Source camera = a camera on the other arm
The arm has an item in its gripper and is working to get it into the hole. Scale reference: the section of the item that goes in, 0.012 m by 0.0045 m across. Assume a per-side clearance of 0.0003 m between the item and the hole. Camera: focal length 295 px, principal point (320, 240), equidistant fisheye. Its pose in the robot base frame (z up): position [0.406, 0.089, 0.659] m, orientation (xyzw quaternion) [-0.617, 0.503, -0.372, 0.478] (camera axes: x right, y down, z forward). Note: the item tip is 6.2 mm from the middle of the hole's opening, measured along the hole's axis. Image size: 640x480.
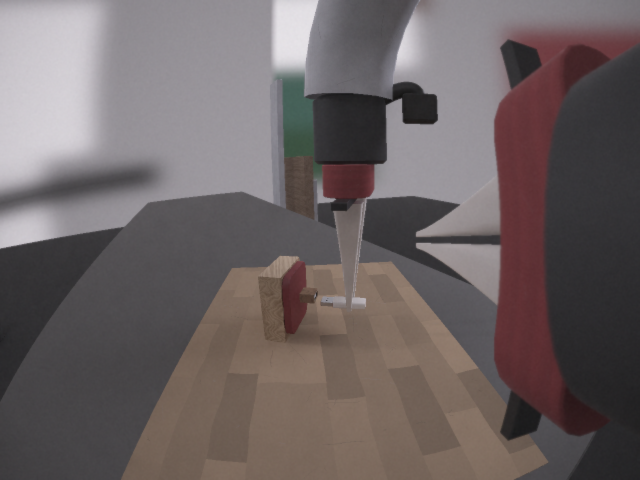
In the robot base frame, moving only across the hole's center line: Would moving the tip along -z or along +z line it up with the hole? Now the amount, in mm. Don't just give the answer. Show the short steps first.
Move down in the image ≈ -4.7 mm, along [-0.46, 0.00, -0.89]
Move farther from the camera ≈ -1.2 mm, along [0.89, 0.00, -0.46]
z: -4.7 × -0.89 + -1.2 × -0.46 = 4.7 mm
So: 4.7 mm +z

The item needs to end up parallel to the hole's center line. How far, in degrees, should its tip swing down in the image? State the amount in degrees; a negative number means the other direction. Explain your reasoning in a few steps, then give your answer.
Tip at (321, 301)
30 mm back along its center line: (351, 303)
If it were straight, that would be at (351, 303)
The difference has a component of 0.2 px up in the image
At about 1.01 px/mm, that's 0.2 / 1.01 = 0.2 mm
Its rear end leans asin(0.2 / 30) = 0° that way
So: 0

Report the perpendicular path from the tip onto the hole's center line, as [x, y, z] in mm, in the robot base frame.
[1.1, 0.0, 4.8]

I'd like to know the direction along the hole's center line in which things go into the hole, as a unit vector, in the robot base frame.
[0.00, 1.00, 0.00]

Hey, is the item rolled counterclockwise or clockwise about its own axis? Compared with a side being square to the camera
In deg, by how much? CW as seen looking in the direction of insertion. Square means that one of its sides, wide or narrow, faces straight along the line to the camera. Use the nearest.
Hard to tell from this view: probably between 19° counterclockwise and 59° counterclockwise. I'd look again from closer, or from another side.

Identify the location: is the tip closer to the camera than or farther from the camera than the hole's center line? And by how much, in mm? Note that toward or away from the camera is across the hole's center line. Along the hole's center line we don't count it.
Unclear from this view: somewhere between 16.0 mm closer and 4.0 mm farther. I'd look again from closer, or from another side.
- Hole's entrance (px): (315, 295)
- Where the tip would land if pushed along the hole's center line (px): (315, 300)
